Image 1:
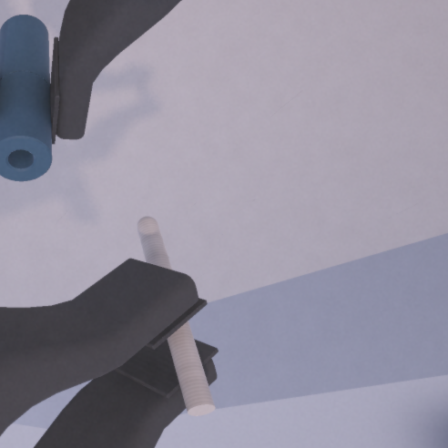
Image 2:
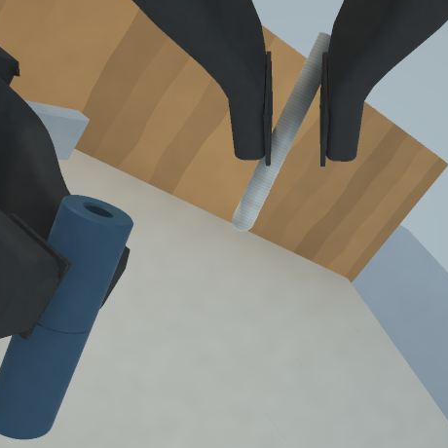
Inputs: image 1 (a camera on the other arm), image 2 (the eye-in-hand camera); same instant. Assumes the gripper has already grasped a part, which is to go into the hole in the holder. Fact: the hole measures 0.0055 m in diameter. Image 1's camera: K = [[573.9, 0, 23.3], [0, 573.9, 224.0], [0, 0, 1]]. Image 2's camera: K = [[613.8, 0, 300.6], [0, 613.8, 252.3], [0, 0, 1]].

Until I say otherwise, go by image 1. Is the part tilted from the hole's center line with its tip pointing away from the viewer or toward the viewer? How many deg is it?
0 deg
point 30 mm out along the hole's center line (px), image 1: [18, 277]
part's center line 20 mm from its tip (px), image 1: [166, 290]
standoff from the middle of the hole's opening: 2.0 mm
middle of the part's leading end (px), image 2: [238, 230]
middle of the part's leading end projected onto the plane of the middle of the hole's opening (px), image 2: [234, 238]
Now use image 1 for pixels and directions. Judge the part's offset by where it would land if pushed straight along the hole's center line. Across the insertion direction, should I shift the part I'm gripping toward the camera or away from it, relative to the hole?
I should shift it toward the camera.
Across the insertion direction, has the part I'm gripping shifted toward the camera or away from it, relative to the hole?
It has shifted away from the camera.
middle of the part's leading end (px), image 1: [145, 218]
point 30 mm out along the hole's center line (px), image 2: [159, 55]
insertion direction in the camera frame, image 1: [0.01, -0.76, 0.65]
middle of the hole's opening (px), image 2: [99, 209]
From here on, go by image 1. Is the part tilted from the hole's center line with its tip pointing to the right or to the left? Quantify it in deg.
5 deg left
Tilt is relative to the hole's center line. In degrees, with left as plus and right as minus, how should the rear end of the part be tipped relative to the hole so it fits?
+5°
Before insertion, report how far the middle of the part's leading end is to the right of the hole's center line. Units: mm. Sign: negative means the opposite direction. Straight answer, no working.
+26.2
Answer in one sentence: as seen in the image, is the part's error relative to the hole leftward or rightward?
Its error is rightward.
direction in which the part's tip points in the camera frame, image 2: [-0.44, 0.89, 0.14]
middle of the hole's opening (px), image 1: [20, 160]
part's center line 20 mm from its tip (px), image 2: [277, 148]
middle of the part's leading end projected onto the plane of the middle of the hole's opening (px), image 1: [144, 212]
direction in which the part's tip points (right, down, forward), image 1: [-0.08, -0.75, 0.65]
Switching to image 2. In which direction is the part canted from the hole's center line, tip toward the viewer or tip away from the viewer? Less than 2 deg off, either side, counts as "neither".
toward
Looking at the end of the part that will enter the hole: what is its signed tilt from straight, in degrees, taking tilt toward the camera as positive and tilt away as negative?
5°
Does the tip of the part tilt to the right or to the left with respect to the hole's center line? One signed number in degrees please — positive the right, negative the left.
-2
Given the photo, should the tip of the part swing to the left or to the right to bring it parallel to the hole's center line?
right
